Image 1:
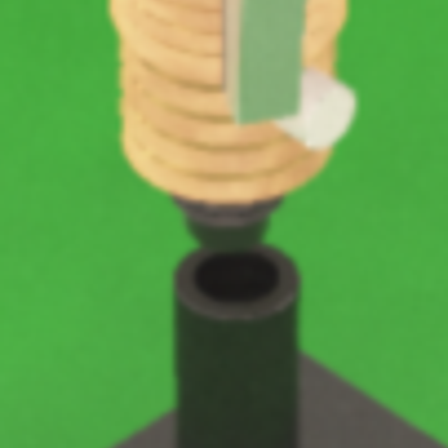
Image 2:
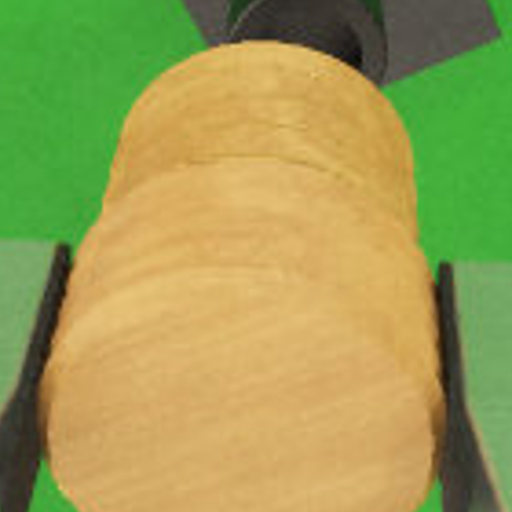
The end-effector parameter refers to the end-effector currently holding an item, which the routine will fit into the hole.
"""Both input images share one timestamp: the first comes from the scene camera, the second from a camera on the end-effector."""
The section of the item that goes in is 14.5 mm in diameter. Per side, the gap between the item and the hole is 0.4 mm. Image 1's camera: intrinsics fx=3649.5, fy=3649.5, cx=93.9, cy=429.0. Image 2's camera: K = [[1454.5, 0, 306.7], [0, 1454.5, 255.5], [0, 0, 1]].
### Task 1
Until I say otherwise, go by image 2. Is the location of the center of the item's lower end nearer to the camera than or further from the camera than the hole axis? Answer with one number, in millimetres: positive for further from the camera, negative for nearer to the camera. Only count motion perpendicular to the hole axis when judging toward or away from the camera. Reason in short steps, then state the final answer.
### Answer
Image 2: leading end at (272, 94), hole at (307, 58)
Image 1: leading end at (227, 225), hole at (236, 276)
Let g be the gap along the axis, d the offset away from image 2's camera, and s the offset to the right in image 2
s ≈ -4.7 mm
In image 2 it looks 4.4 mm out along the axis: 0.46 g + 0.89 d + 0.02 s = 4.4
In image 1 it looks 8.6 mm out along the axis: 0.77 g + 0.2 d + 0.6 s = 8.6
Solving: g = 15.6 mm, d = -3.0 mm
=> -3.0

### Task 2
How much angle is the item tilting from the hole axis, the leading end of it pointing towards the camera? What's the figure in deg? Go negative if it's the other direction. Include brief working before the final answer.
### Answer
Leading end at (272, 94)
50 mm back along its center line: (250, 337)
If it were straight, that would be at (269, 339)
The difference has a component of 2.0 px nearer to the camera
At about 7.85 px/mm, that's 2.0 / 7.85 = 0.3 mm
Its tail end leans asin(0.3 / 50) = 0° that way
=> 0

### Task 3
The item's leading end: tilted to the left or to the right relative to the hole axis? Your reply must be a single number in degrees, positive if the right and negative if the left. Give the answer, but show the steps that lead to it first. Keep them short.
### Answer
Leading end at (272, 94)
50 mm back along its center line: (250, 337)
If it were straight, that would be at (269, 339)
The difference has a component of 18.9 px to the left
At about 10.03 px/mm, that's 18.9 / 10.03 = 1.9 mm
Its tail end leans asin(1.9 / 50) = 2° that way, so its leading end points to the right
=> 2
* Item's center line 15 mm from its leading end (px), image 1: (227, 156)
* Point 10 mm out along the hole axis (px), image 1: (236, 231)
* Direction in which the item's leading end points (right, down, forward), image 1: [0.02, 0.72, 0.69]
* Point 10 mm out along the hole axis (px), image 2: (308, 94)
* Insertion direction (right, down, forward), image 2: [-0.01, -0.58, 0.81]
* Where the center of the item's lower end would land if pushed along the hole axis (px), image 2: (272, 38)
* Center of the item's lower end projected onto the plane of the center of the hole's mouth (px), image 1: (227, 296)
